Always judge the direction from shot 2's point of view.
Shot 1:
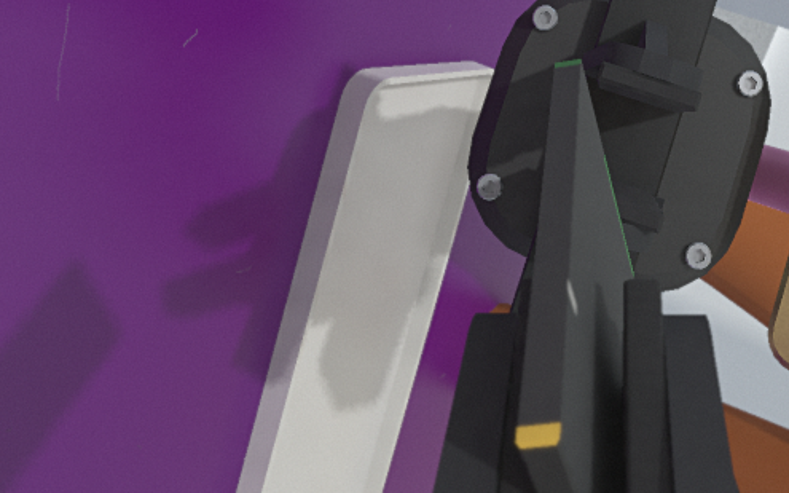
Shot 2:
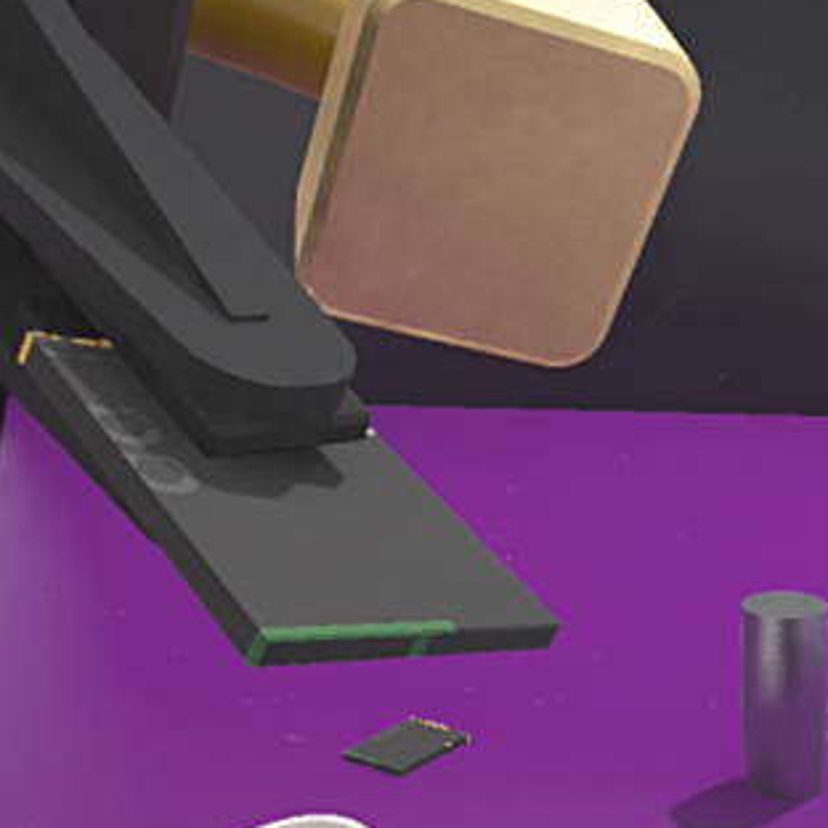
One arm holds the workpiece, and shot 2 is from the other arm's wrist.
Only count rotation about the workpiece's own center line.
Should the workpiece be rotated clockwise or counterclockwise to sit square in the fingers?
counterclockwise
